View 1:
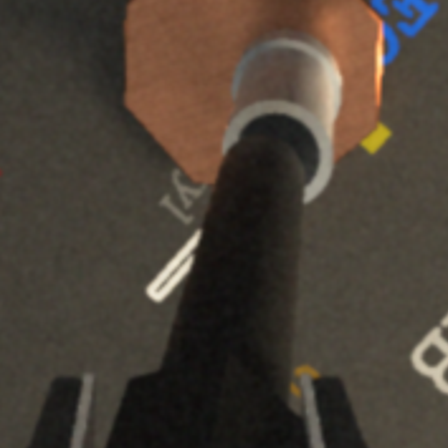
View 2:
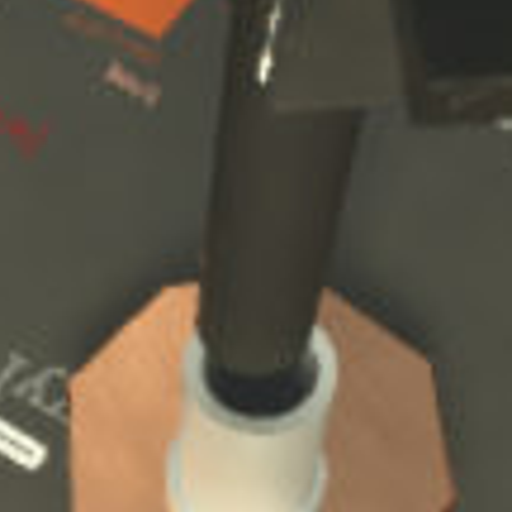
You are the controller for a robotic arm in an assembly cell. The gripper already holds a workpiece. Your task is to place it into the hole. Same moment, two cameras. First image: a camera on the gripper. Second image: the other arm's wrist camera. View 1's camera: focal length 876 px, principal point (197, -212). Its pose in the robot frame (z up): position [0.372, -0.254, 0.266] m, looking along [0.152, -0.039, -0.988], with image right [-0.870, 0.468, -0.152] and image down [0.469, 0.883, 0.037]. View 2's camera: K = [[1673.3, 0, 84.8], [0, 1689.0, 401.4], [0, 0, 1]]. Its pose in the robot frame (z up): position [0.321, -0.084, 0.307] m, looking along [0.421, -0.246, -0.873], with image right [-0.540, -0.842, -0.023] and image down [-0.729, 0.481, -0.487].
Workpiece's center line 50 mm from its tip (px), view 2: (288, 124)
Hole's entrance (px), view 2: (259, 366)
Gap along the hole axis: 9.0 mm
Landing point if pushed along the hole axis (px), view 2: (250, 352)
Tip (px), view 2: (253, 323)
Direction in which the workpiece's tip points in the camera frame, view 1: [0.15, -0.01, 0.99]

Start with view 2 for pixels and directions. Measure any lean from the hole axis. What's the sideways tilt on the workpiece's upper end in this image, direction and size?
Right, 2°

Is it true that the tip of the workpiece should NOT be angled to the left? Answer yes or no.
yes
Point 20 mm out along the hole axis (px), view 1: (271, 198)
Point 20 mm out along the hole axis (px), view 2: (268, 300)
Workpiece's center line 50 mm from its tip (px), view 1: (236, 315)
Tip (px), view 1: (261, 177)

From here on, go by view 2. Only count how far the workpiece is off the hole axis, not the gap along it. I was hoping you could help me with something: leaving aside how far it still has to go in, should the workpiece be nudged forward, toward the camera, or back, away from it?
forward

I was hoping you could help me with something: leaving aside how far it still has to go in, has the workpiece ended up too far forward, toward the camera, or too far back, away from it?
back

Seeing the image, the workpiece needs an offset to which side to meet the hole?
The right

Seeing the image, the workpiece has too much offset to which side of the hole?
The left
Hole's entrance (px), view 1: (277, 154)
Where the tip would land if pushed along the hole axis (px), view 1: (265, 158)

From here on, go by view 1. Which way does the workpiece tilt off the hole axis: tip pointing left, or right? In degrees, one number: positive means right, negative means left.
0
